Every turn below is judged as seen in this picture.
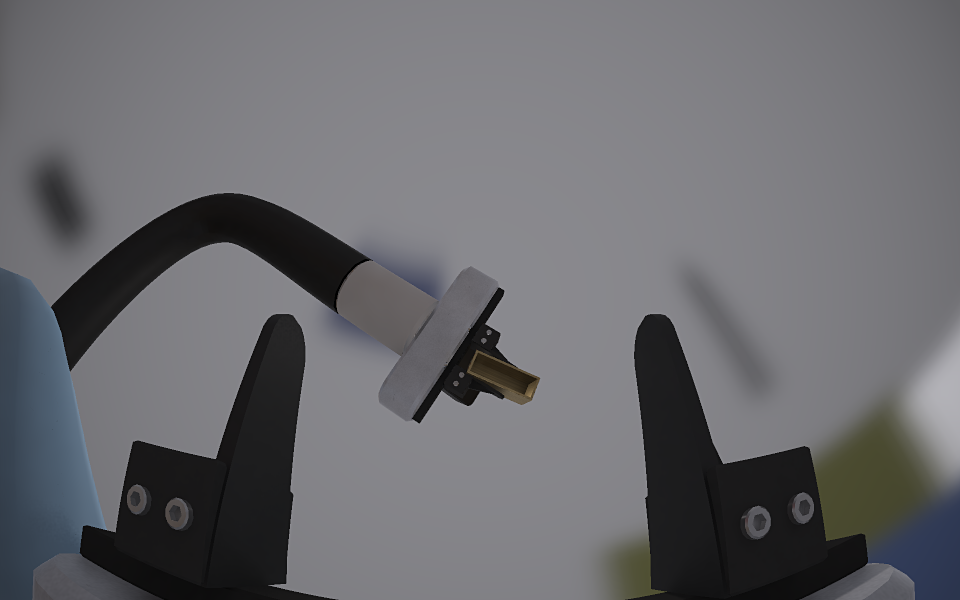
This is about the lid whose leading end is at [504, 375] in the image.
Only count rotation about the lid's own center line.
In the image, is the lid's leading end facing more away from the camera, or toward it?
toward

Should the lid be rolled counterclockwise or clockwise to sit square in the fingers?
clockwise

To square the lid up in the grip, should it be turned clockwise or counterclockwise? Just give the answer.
clockwise
